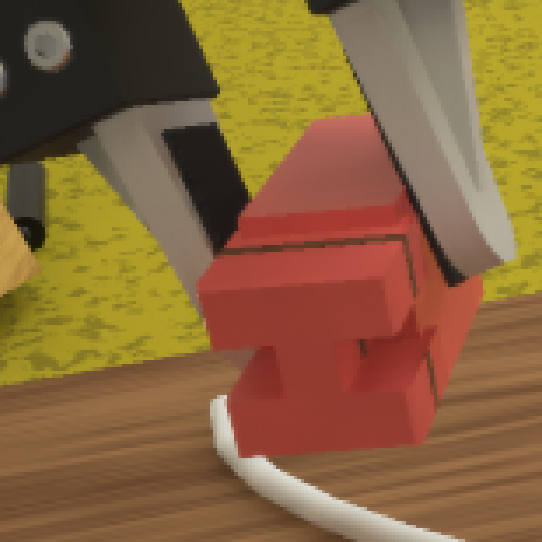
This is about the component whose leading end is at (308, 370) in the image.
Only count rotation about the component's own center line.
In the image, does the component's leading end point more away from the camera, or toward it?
Toward

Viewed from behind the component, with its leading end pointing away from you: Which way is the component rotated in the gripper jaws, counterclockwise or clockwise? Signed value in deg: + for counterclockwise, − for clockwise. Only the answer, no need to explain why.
18.1
